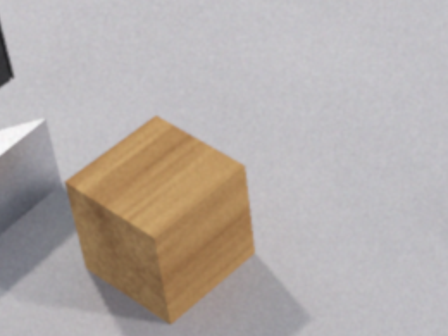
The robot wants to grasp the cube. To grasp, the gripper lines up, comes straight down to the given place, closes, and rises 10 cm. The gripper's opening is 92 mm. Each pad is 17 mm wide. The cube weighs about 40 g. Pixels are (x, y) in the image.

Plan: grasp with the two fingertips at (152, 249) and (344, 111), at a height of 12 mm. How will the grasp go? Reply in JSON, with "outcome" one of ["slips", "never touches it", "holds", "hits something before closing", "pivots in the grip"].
{"outcome": "hits something before closing"}
